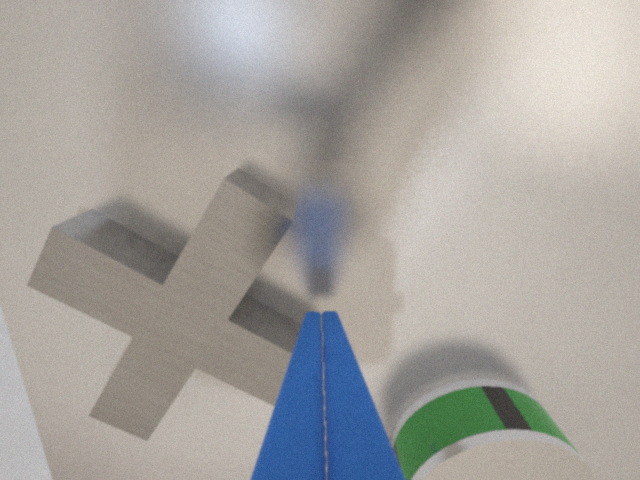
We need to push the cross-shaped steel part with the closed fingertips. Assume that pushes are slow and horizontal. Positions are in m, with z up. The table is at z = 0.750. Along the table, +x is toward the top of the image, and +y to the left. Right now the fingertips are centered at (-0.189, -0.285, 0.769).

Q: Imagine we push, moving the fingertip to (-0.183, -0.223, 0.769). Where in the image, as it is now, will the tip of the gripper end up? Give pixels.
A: (165, 316)

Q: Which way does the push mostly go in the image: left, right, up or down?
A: left

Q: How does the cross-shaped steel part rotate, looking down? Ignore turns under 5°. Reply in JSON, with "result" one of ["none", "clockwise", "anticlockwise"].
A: {"result": "none"}
